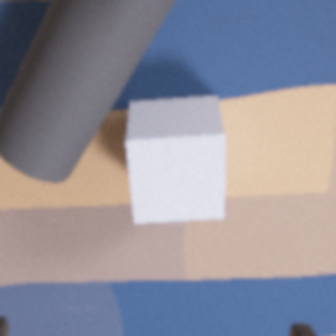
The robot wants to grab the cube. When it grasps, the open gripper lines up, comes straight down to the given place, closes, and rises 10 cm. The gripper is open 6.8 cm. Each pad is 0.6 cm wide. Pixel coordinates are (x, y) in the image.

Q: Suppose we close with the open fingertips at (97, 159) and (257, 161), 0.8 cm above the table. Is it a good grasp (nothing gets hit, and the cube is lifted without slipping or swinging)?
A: Yes.
